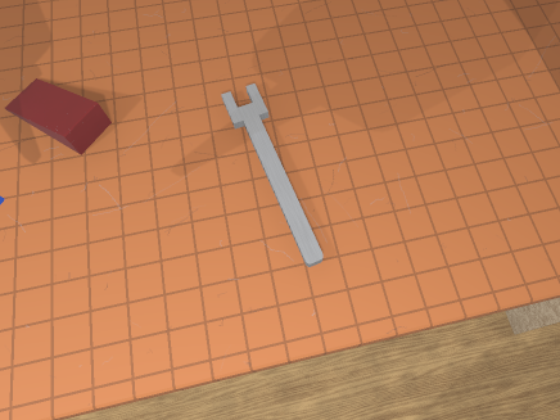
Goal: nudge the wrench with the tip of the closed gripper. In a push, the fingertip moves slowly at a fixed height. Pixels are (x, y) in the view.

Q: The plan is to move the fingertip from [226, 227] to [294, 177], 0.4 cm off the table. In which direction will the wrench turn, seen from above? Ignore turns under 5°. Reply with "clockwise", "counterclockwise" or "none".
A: counterclockwise
